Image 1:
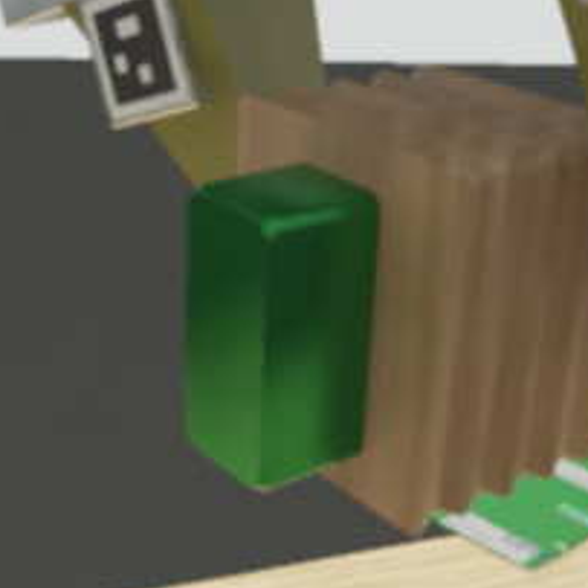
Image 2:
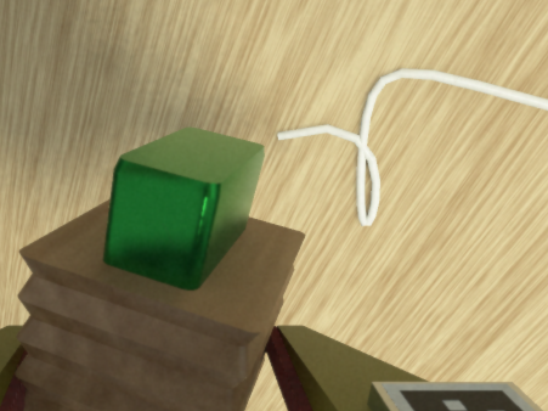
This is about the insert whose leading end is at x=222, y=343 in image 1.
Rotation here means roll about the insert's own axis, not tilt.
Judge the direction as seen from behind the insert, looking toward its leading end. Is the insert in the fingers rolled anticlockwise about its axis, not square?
Yes
